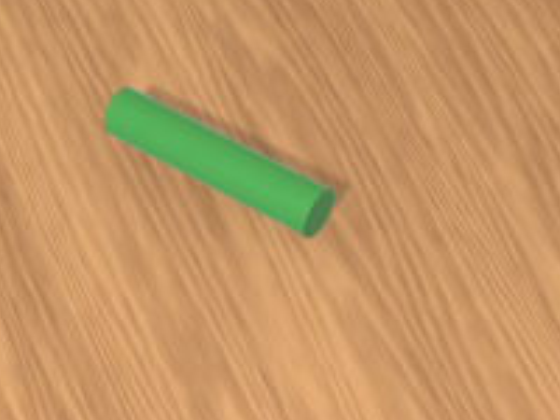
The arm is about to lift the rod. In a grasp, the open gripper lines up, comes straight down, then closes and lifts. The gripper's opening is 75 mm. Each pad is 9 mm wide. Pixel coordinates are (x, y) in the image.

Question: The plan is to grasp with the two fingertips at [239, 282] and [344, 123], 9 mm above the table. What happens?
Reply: It's held firmly, and lifts cleanly.
